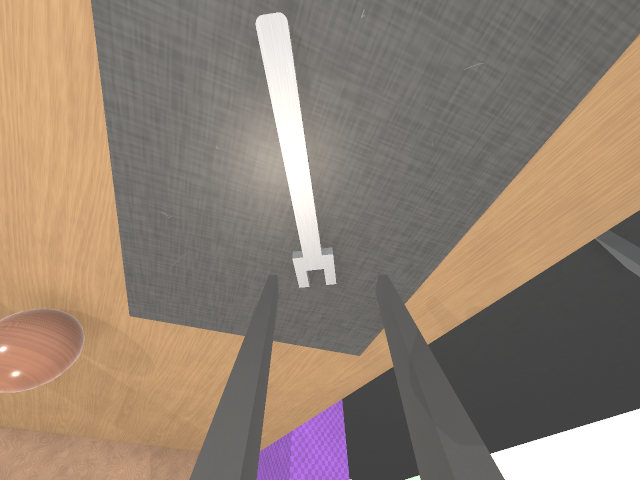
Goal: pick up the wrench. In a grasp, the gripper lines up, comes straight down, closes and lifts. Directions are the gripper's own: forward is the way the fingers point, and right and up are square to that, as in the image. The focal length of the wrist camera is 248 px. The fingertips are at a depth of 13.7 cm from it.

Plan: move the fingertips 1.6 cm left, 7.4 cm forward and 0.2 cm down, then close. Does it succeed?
Yes.
